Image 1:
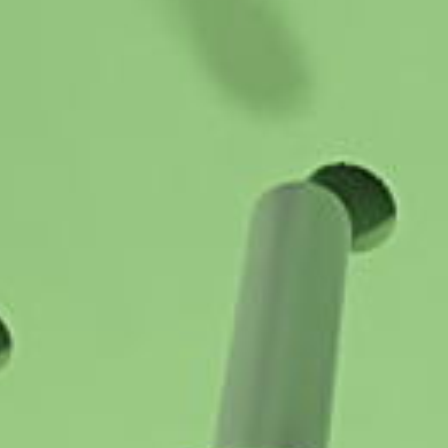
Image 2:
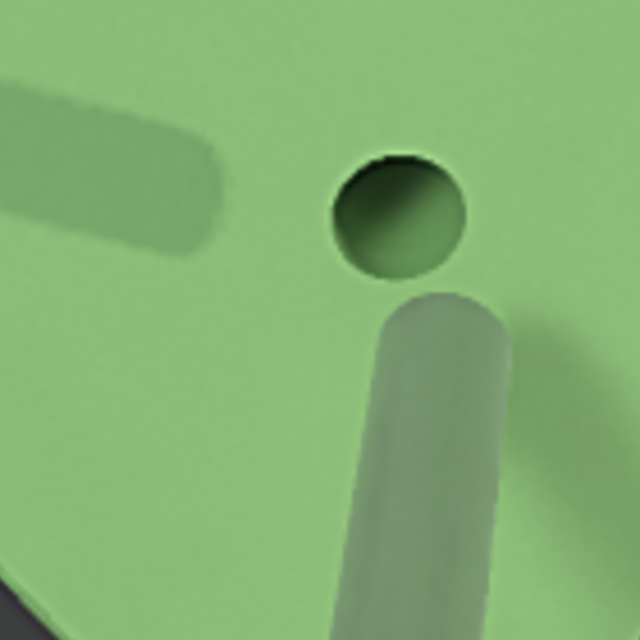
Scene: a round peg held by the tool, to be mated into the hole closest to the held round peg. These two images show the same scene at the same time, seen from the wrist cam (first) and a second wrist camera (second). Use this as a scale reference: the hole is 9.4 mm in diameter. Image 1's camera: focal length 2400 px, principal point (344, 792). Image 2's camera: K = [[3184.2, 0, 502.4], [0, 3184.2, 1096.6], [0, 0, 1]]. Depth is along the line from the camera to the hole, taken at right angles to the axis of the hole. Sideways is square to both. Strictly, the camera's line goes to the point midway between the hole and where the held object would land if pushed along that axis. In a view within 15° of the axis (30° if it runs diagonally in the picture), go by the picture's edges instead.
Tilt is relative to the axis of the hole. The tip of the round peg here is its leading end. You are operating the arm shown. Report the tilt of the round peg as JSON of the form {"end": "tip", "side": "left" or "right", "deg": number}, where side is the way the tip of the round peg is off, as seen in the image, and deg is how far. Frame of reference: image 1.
{"end": "tip", "side": "left", "deg": 9.7}
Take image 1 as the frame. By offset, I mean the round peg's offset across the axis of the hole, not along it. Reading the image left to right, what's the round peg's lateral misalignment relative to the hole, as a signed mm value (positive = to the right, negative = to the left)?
-3 mm
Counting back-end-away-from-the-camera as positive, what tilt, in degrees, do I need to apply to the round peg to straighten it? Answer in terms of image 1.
4.5 degrees
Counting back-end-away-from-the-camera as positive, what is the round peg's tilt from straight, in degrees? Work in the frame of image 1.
-4.5 degrees
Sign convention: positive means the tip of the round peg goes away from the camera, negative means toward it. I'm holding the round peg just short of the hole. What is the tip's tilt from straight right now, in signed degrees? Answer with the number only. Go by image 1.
4.5
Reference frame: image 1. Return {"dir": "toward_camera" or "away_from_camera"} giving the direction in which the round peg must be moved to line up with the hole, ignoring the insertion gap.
{"dir": "away_from_camera"}
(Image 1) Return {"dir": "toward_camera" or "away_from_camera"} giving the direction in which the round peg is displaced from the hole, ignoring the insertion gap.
{"dir": "toward_camera"}
